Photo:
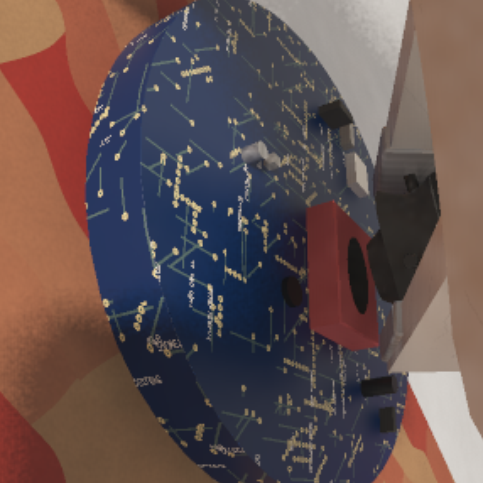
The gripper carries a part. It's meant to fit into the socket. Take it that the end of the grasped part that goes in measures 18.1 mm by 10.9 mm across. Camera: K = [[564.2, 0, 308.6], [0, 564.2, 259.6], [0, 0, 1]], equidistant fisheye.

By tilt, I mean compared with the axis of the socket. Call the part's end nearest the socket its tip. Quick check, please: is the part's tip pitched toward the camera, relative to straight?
Yes

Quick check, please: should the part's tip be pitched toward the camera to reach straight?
No

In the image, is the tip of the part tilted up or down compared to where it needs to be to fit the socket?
down

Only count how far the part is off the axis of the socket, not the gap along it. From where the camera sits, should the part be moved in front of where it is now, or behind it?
in front

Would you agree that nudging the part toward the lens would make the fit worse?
No

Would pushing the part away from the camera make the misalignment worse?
Yes
